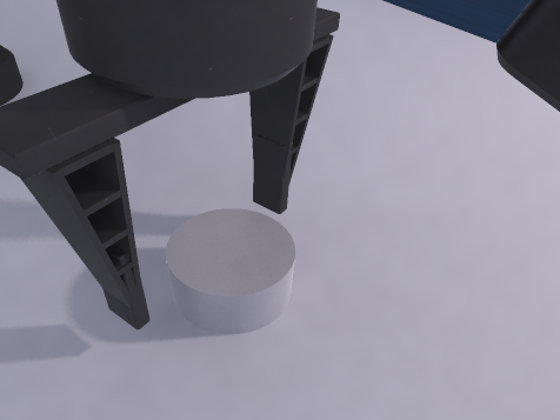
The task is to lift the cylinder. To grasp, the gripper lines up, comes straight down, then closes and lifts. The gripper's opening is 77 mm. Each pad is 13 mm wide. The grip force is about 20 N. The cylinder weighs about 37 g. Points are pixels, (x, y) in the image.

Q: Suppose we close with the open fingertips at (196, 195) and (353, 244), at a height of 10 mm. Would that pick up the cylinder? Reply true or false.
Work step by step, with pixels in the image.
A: Way in: clear.
Between the pads: nothing. They close 5 mm to the side of it.
Answer: false
